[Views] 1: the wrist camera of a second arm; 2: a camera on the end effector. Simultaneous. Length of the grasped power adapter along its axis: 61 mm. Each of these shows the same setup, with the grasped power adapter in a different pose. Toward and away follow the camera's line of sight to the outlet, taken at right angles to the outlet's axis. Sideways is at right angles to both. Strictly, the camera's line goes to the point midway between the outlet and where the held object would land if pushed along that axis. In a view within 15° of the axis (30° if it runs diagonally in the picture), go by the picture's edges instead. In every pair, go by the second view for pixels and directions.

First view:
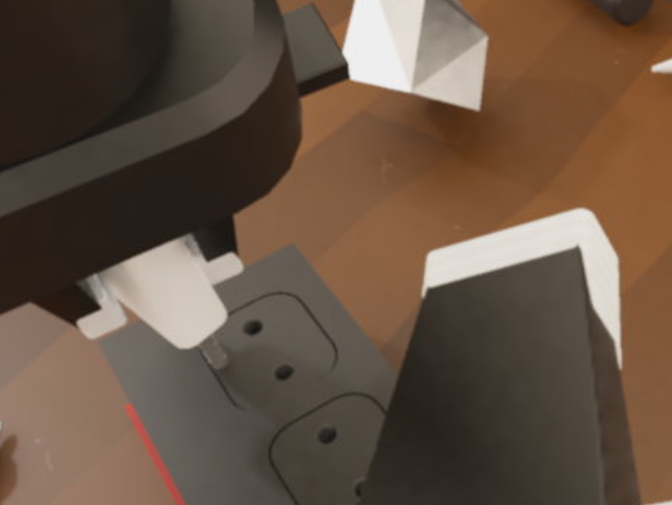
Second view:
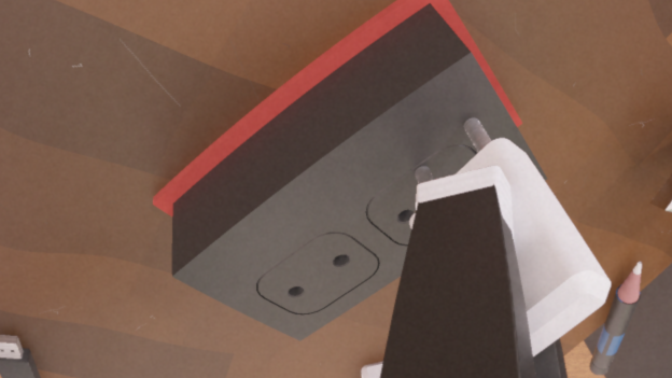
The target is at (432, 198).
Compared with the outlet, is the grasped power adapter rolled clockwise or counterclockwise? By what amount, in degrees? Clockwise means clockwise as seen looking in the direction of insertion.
14° counterclockwise
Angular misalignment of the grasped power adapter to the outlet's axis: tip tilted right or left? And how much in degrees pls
2° right
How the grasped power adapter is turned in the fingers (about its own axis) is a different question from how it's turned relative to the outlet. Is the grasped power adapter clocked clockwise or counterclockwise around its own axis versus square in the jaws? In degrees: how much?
18° counterclockwise
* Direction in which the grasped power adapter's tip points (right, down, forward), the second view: [-0.33, -0.67, 0.67]
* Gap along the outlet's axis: 0.4 mm

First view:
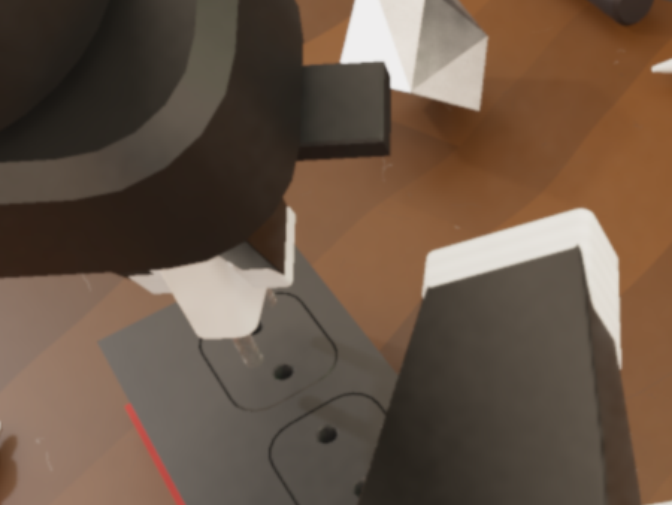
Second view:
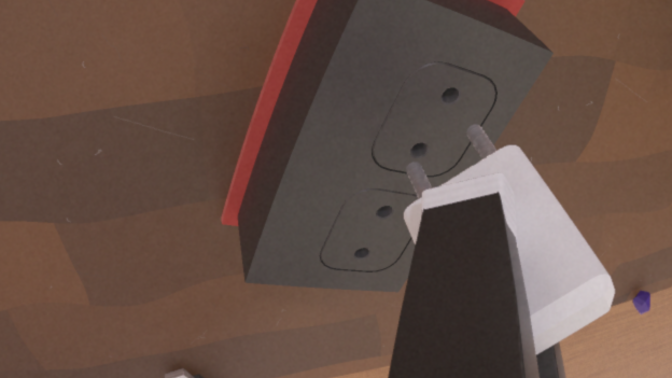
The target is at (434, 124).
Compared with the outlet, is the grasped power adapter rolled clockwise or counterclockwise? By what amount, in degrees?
35° clockwise
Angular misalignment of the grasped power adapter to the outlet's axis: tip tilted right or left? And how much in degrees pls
0°
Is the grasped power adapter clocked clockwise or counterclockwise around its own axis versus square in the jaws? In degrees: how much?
0°
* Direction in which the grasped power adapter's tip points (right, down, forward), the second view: [-0.36, -0.67, 0.65]
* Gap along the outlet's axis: 8.4 mm

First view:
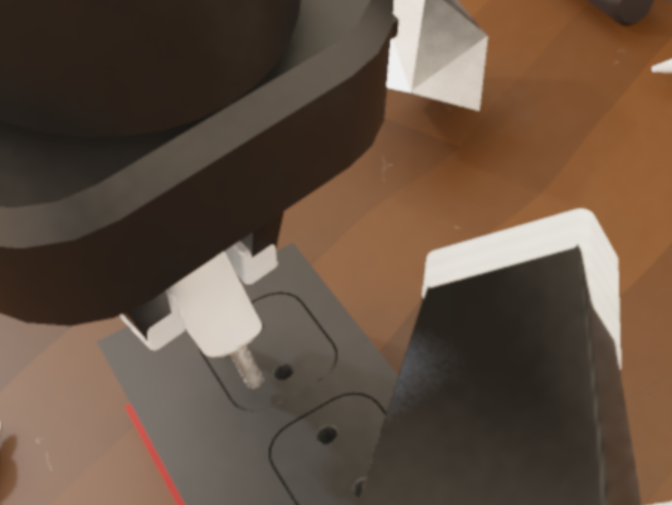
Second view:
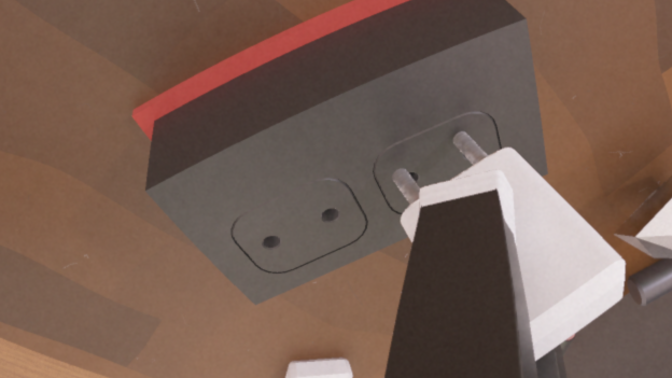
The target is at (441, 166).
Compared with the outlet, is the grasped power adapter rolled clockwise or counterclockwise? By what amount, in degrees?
2° counterclockwise
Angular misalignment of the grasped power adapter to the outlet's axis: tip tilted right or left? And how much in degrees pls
8° left
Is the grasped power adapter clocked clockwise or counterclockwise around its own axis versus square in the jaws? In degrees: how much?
9° clockwise
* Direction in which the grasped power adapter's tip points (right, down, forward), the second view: [-0.50, -0.61, 0.62]
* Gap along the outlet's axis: 2.2 mm

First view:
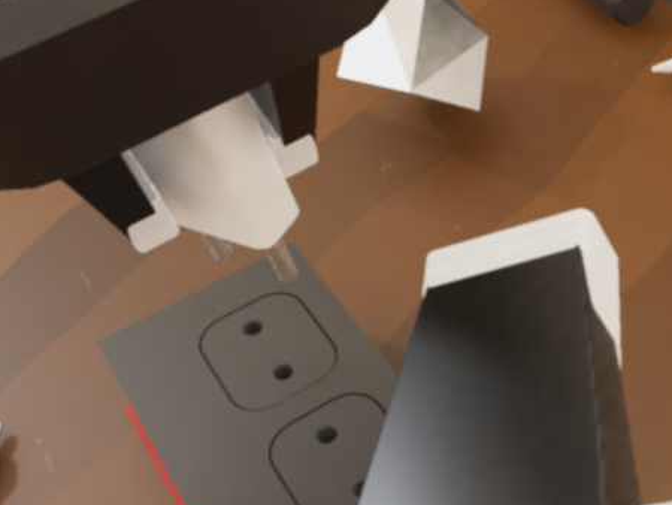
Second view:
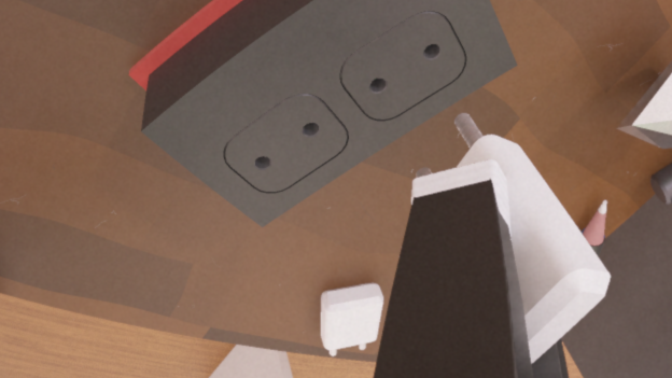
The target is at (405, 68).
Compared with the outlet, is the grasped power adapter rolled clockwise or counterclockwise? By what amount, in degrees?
29° counterclockwise
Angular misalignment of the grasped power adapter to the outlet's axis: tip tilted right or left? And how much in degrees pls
0°
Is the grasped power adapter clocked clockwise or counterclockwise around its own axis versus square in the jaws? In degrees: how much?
29° counterclockwise
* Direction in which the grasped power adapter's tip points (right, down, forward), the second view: [-0.36, -0.67, 0.65]
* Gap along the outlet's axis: 29.4 mm
